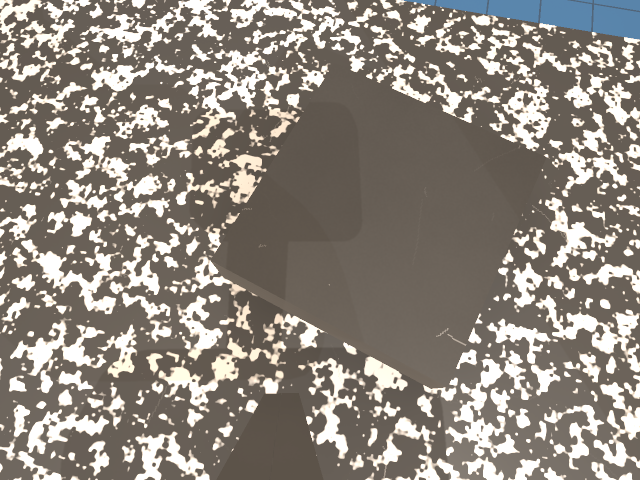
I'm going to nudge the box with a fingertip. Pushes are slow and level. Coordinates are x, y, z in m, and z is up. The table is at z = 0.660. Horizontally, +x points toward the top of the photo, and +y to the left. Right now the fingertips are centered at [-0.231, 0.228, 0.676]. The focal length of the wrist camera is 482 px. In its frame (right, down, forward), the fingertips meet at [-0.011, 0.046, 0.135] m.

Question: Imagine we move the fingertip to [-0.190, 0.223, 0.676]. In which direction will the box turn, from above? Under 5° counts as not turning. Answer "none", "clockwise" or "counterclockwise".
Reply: clockwise
